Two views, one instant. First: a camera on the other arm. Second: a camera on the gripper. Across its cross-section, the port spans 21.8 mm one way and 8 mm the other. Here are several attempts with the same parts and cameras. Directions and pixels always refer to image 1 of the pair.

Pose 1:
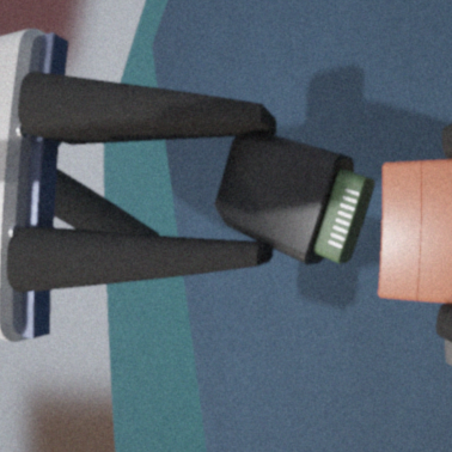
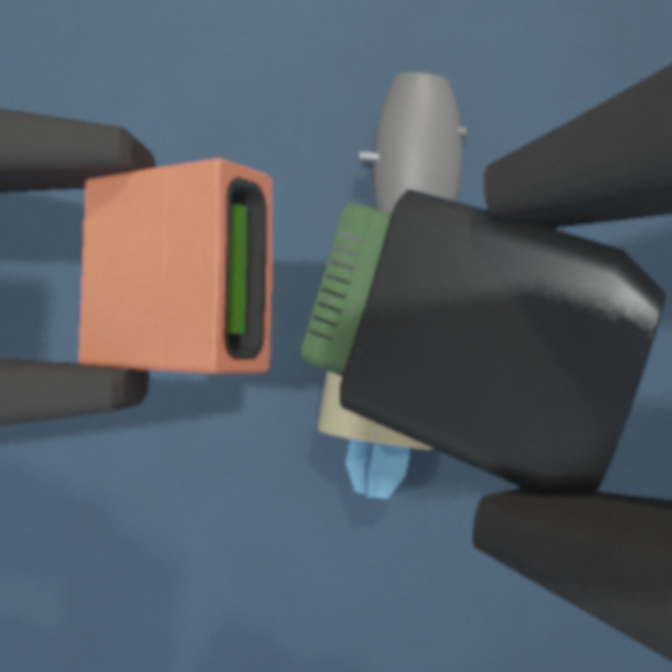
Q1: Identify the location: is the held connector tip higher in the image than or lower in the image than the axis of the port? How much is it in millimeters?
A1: higher, 2 mm

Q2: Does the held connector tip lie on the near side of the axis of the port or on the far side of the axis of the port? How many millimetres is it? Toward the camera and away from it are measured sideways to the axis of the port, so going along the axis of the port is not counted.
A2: far side, 5 mm

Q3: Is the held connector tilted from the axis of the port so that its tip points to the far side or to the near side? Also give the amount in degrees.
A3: near side, 1°

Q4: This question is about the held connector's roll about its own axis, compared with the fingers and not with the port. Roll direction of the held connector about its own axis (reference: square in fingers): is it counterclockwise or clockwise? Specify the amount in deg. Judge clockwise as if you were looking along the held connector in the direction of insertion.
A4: 0°
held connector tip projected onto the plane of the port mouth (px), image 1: (398, 222)

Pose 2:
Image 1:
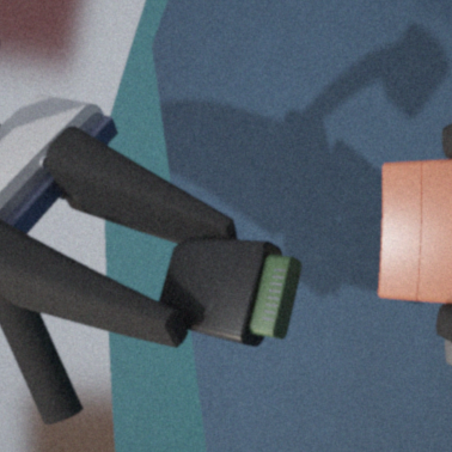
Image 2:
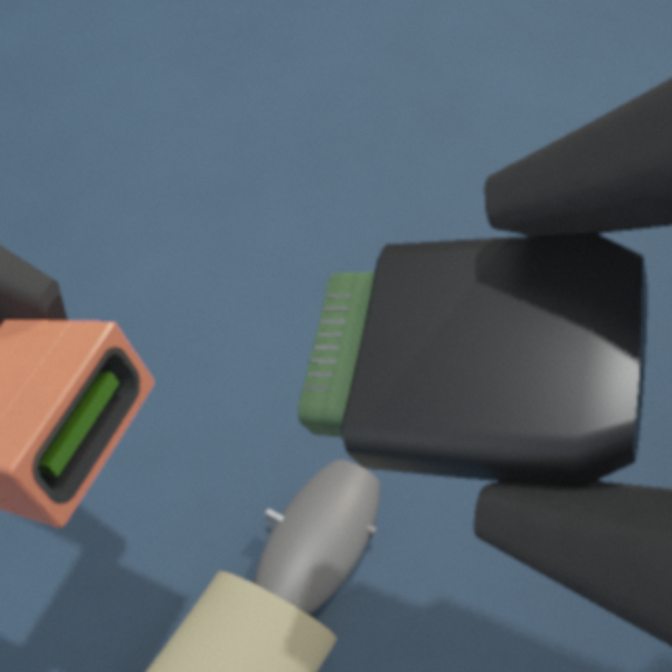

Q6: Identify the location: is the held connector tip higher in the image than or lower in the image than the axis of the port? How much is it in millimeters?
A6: lower, 18 mm

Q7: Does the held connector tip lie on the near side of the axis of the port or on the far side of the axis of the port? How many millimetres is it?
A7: far side, 6 mm

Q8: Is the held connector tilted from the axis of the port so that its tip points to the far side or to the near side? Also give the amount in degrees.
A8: 0°

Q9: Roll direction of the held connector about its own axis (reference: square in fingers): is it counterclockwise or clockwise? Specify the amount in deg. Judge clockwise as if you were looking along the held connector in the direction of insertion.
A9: clockwise, 24°
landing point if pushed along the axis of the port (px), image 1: (391, 311)

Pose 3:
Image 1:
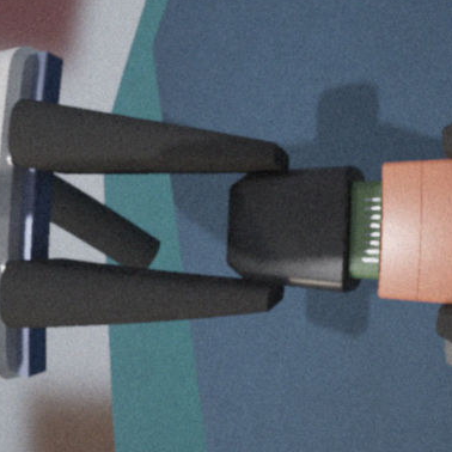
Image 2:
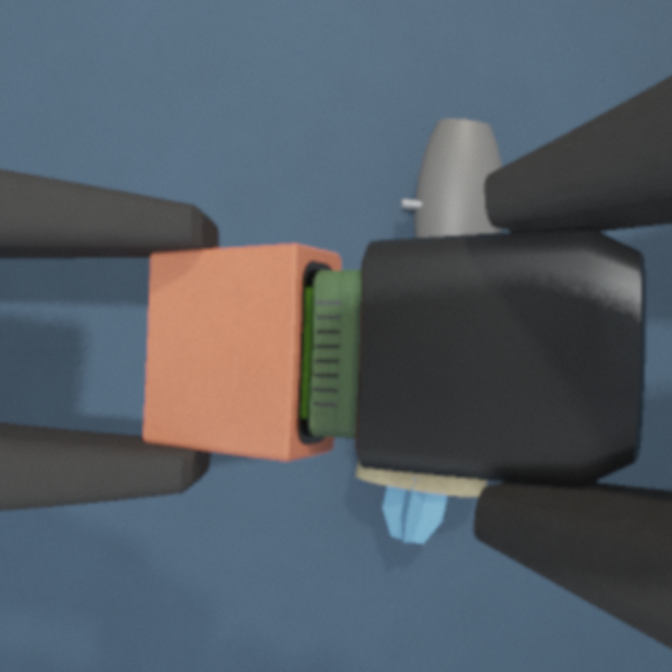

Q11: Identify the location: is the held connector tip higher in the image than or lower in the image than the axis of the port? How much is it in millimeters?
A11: 0 mm

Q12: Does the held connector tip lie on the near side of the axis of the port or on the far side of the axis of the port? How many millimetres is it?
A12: 0 mm

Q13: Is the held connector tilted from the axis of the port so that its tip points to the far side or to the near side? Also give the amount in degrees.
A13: 0°

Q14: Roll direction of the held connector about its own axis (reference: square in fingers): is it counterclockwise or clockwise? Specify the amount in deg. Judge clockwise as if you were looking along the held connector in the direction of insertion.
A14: 0°
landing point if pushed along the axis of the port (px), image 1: (391, 230)
